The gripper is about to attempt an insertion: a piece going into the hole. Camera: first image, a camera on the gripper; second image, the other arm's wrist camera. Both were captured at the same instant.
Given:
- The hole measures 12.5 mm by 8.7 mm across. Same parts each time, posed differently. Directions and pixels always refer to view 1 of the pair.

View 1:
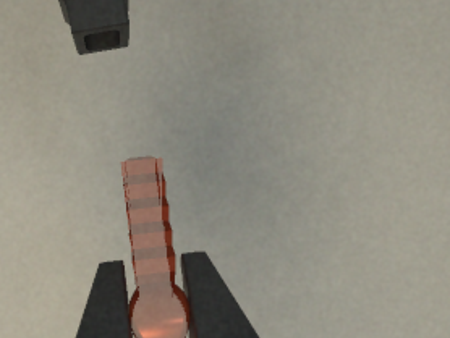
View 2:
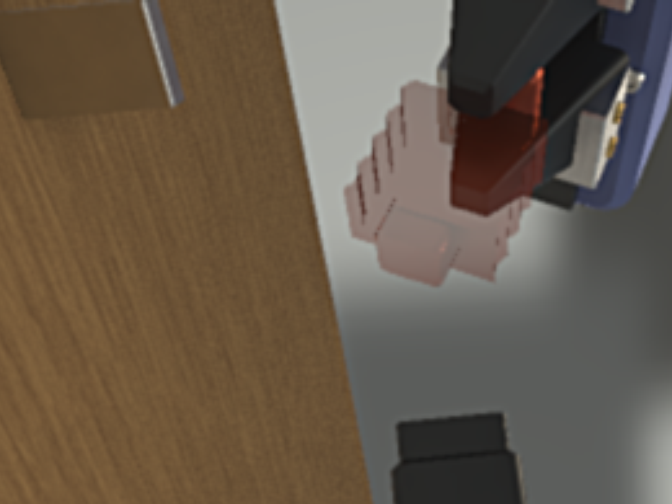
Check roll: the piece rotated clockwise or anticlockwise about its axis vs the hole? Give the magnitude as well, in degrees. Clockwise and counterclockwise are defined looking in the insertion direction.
0.0°

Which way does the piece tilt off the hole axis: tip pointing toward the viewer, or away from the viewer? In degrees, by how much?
27.5° away

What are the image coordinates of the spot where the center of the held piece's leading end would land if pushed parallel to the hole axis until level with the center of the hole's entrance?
(117, 43)

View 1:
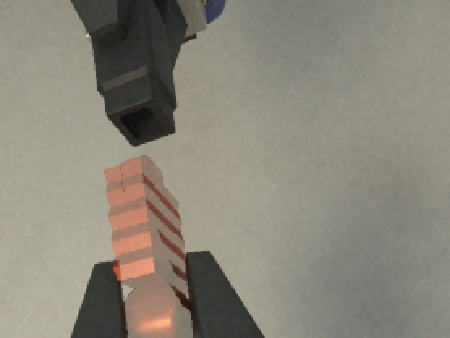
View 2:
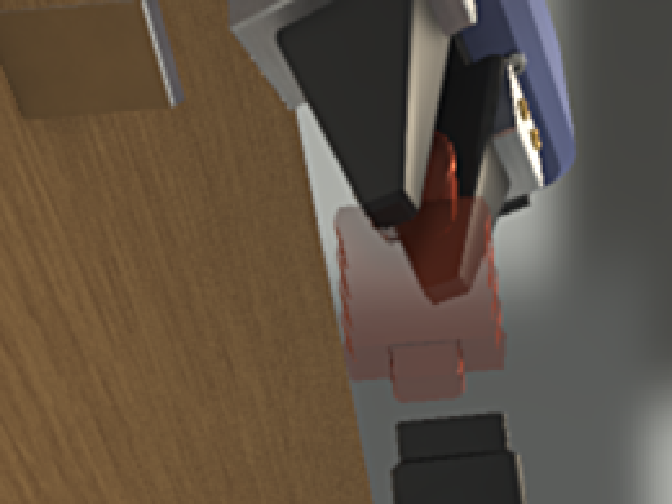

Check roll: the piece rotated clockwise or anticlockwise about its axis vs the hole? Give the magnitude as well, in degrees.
0.2° anticlockwise

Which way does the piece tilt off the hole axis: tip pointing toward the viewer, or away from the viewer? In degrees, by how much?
0.8° away

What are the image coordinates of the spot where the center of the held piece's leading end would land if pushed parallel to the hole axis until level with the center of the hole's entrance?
(137, 133)

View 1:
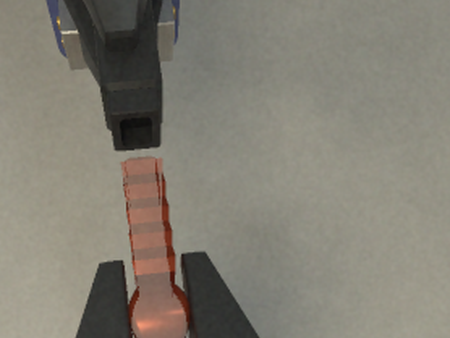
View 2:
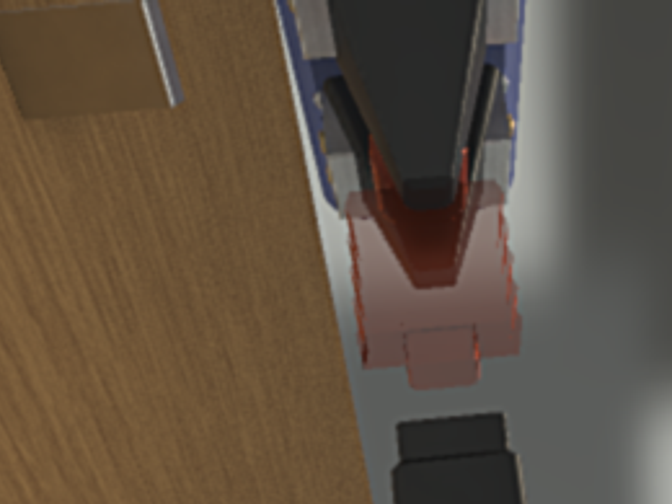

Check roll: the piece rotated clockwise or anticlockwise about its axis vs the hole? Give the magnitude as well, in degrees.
0.0°

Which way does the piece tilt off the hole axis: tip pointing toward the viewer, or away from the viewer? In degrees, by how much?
0.0°

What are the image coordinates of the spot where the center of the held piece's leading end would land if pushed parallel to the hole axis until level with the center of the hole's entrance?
(136, 132)

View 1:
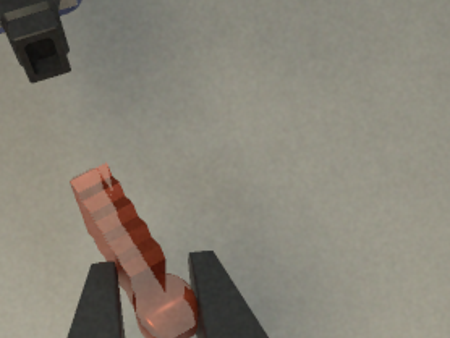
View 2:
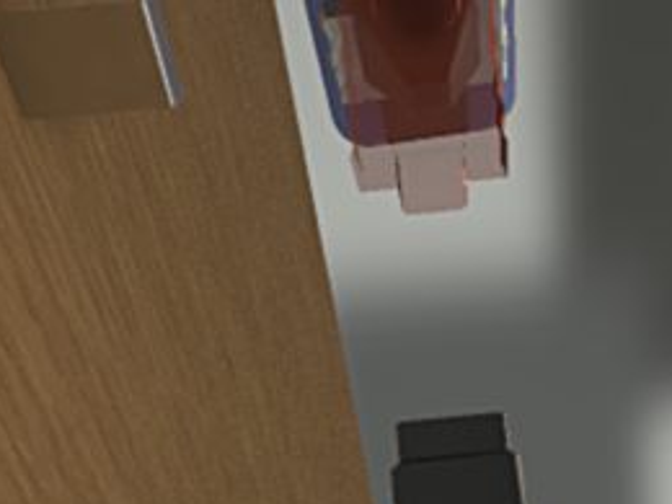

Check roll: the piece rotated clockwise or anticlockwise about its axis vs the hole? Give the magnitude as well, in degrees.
3.0° clockwise

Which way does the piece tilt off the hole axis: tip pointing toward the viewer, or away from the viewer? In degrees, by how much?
1.6° away

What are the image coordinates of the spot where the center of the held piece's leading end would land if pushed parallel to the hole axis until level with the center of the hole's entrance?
(44, 51)
